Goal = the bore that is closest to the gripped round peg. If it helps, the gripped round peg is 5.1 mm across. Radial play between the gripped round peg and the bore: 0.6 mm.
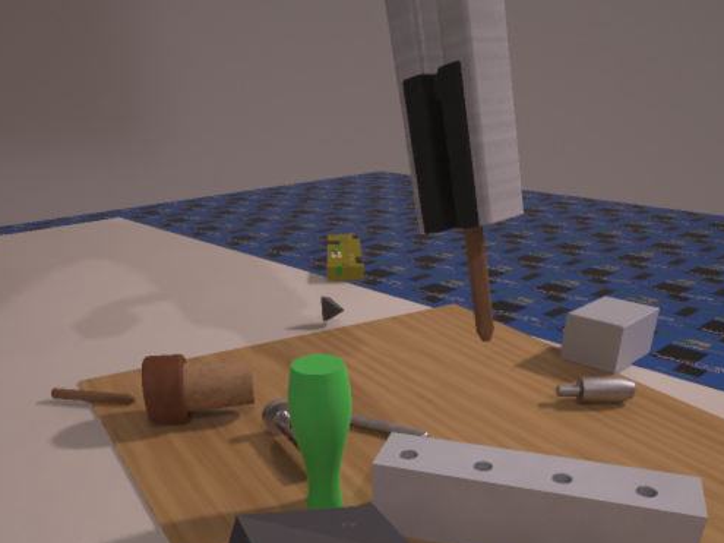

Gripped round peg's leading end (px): [486, 340]
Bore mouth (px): [482, 465]
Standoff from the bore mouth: 43 mm
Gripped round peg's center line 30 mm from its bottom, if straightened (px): [496, 231]
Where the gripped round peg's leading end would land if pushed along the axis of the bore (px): [474, 470]

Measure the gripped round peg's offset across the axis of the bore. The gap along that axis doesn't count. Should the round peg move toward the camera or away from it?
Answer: away

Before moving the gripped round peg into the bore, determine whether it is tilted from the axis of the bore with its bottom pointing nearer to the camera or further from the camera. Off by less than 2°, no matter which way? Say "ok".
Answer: Nearer

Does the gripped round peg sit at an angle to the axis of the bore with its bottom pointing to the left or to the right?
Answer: Right
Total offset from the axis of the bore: 4 mm
